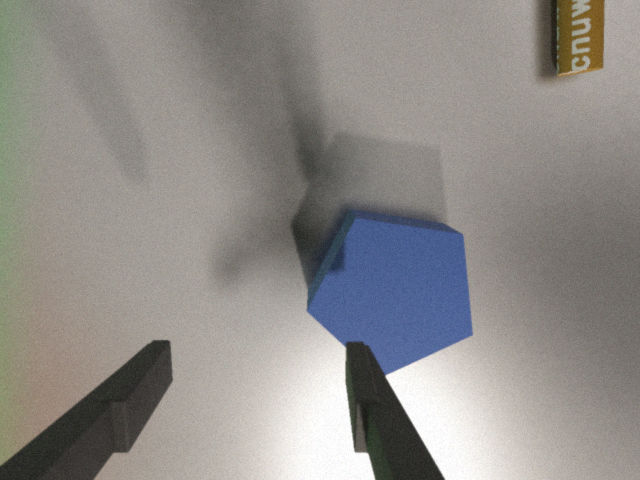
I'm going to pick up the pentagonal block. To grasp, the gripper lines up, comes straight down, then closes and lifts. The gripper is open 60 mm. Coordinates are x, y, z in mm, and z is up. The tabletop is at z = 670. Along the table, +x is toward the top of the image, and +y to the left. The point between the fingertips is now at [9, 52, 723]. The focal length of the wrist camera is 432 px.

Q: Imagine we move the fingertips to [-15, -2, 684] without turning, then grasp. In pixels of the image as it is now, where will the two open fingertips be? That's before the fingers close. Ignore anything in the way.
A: [325, 368] and [459, 369]

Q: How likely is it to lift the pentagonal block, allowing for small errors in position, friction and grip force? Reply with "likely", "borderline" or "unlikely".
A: unlikely

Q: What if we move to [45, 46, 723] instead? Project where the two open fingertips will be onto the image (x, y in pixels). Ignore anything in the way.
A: [182, 258] and [364, 260]

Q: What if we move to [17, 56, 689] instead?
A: [185, 303] and [328, 304]
